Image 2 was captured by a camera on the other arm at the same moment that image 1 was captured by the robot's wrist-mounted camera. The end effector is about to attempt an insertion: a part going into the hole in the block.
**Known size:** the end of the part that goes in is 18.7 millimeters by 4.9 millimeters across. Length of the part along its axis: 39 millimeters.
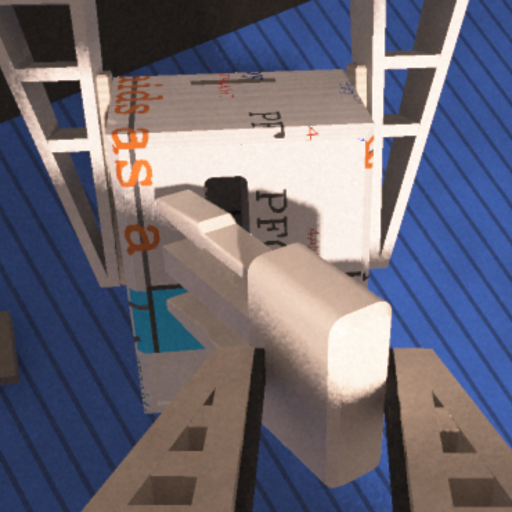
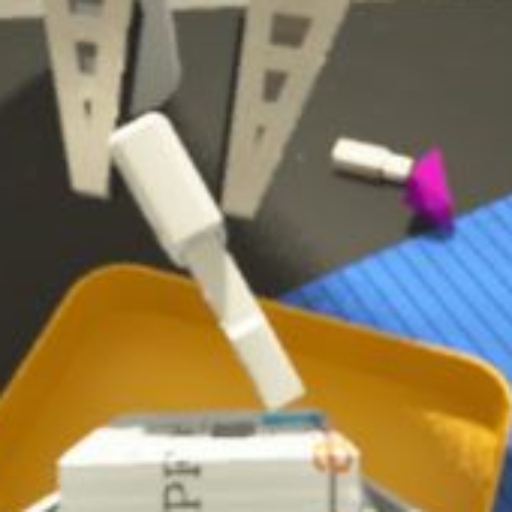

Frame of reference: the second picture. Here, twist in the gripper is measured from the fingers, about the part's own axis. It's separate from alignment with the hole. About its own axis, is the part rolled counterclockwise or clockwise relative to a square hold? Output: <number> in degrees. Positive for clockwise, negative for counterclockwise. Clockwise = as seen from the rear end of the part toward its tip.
1

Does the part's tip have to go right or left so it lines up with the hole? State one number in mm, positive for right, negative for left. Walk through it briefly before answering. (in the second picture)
Tip at [285, 398], hole at [234, 430]
Gap along the axis ≈ 4.2 mm
Pushed straight in, it lands at [285, 429]
Its miss has a component of 51.8 px right
Scale that way ≈ 7.49 px/mm
Offset = 51.8 / 7.49 = 6.9 mm
So: -6.9

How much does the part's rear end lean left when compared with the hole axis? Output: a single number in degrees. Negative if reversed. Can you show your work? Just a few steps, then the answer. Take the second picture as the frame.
Tip at [285, 398]
30 mm back along its center line: [174, 201]
If it were straight, that would be at [280, 173]
The difference has a component of 106.1 px left
At about 7.52 px/mm, that's 106.1 / 7.52 = 14.1 mm
Its rear end leans asin(14.1 / 30) = 28° that way, so its tip points right
So: 28

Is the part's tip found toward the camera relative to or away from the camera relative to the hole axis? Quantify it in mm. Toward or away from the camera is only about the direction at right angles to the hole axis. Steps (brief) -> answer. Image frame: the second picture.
The second picture: tip at [285, 398], hole at [234, 430]
The first picture: tip at [178, 251], hole at [229, 242]
Let g be the gap along the axis, d the offset away from the second picture's camera, and s the offset to the right in the second picture
s ≈ 6.9 mm
In the second picture it looks 4.0 mm out along the axis: 0.99 g + 0.12 d = 4.0
In the first picture it looks 0.4 mm out along the axis: 0.46 g + 0.88 d - 0.07 s = 0.4
Solving: g = 4.2 mm, d = -1.2 mm
So: 1.2 mm toward

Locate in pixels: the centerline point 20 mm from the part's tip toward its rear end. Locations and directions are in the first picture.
[262, 321]

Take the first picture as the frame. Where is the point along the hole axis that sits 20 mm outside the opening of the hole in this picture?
[240, 320]

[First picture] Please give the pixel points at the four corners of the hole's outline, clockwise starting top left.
[203, 177], [247, 175], [253, 301], [213, 304]

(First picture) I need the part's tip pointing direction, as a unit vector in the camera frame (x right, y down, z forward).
[-0.61, -0.48, 0.64]

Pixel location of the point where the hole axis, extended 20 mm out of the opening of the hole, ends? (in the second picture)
[230, 281]

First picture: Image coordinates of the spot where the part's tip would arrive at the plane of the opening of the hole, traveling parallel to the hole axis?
[178, 237]

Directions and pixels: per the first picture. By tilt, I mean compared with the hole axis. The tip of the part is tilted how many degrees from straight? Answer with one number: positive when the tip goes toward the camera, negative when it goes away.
+2°

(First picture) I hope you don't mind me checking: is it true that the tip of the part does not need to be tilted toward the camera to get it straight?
Yes

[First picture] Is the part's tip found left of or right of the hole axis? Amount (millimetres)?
6.9 mm left

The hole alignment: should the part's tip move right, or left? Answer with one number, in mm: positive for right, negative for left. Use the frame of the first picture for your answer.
6.9
